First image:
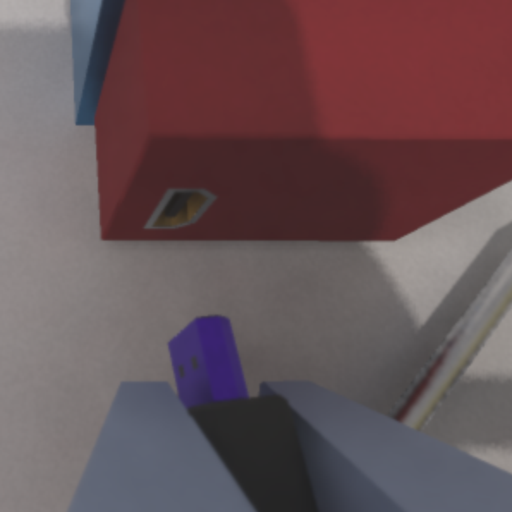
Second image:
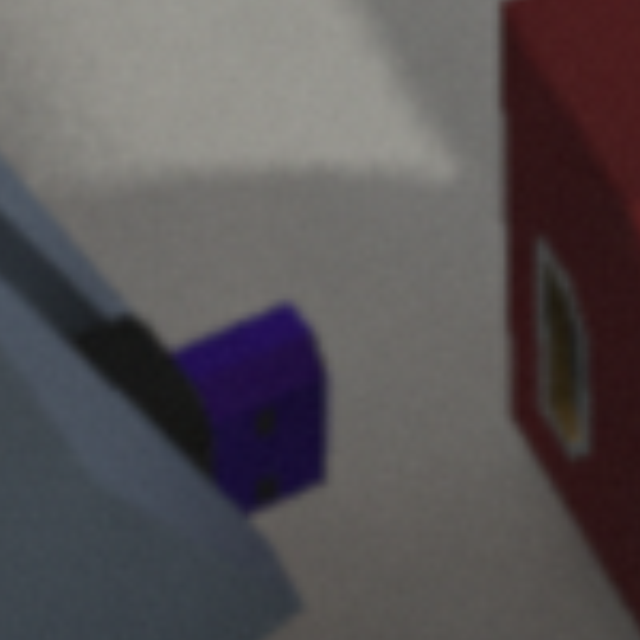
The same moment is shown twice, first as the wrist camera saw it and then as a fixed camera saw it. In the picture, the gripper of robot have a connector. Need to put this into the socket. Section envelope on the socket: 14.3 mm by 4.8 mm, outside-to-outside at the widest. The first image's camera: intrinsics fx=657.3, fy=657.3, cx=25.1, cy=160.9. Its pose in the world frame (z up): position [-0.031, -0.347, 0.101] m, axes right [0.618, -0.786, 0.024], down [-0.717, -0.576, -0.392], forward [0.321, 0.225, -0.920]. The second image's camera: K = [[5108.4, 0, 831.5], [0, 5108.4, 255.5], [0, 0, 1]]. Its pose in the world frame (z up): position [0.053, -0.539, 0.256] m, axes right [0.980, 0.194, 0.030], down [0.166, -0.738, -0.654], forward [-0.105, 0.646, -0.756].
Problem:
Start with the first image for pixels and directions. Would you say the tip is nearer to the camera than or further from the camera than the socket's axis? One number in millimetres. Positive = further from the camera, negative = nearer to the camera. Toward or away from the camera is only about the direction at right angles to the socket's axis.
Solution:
-4.1

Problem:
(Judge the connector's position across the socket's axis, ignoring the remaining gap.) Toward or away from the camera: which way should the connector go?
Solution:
Away from the camera

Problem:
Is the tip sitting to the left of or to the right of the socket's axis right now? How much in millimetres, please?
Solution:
right, 0.7 mm
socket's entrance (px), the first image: (180, 210)
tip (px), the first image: (198, 328)
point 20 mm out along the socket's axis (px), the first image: (196, 365)
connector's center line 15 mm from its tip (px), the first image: (230, 465)
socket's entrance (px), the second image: (563, 360)
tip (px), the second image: (311, 402)
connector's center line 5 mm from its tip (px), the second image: (236, 435)
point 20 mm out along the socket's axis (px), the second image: (258, 473)
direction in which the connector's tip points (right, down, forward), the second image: [0.83, -0.37, 0.42]
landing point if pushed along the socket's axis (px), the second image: (559, 311)
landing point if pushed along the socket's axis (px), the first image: (184, 199)

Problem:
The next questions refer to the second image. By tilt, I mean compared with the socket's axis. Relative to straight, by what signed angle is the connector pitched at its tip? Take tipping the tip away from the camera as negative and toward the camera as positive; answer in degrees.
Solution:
-6°

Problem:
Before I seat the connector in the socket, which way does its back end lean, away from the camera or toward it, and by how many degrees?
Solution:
Toward the camera, by 6 degrees.
